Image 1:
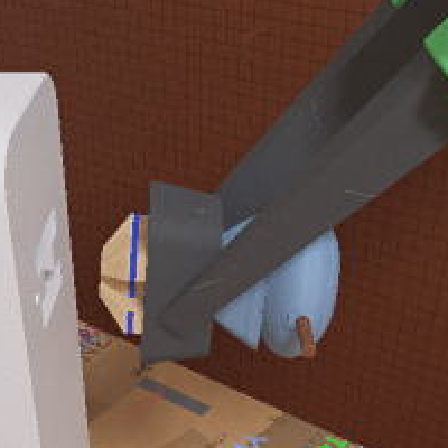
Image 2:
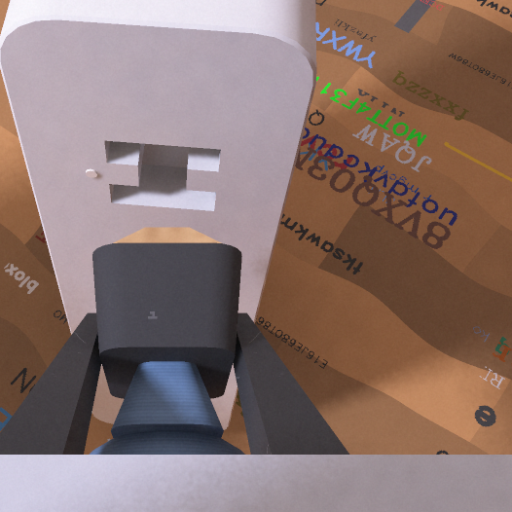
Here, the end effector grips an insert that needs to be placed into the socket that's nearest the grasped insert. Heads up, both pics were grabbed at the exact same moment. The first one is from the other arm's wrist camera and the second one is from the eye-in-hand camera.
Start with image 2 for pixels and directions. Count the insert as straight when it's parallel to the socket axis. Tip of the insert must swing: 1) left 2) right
2

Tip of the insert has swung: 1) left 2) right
1

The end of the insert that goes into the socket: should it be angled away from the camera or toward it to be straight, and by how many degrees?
Away from the camera, 5°

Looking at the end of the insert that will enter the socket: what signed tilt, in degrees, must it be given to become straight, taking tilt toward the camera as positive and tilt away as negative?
-5°

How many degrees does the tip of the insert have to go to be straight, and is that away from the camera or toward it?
5°, away from the camera

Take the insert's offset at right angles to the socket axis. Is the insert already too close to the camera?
No

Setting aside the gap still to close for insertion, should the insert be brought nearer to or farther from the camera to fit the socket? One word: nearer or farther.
nearer

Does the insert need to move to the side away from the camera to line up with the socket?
No

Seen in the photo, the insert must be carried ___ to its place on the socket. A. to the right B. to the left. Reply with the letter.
B

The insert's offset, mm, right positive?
1.9 mm
